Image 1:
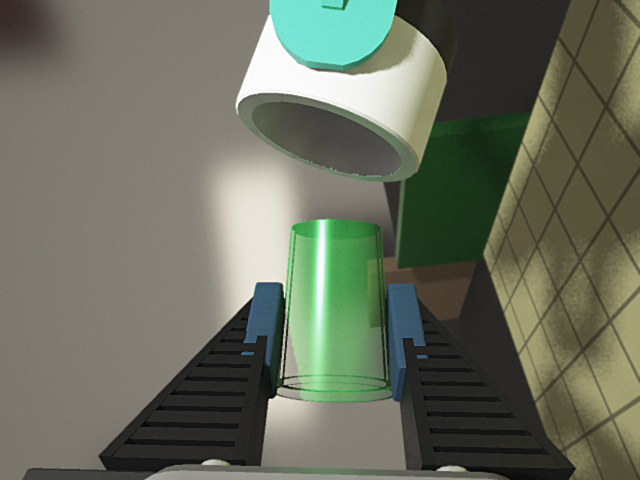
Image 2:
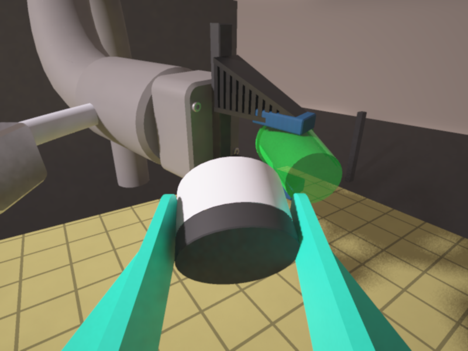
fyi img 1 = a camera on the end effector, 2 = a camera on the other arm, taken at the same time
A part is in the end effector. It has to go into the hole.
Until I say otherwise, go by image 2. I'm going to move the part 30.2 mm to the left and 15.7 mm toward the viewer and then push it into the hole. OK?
Not yet. Tilt the part's tail end 6° to the right and 17° toward the viewer, pivoting on its tip. Then make that move, and guide it straight in.
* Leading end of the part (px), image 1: (335,228)
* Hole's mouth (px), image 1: (325,143)
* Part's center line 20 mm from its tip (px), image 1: (334,308)
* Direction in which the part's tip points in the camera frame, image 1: [0.02, -0.99, 0.15]
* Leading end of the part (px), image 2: (313,179)
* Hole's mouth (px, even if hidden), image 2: (230,193)
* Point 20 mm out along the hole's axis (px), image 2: (224,153)
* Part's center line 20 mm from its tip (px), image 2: (296,157)
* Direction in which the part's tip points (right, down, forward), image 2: [0.12, 0.49, -0.86]
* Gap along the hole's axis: 8.6 mm
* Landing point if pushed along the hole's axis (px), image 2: (321,197)
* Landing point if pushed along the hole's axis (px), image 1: (346,197)
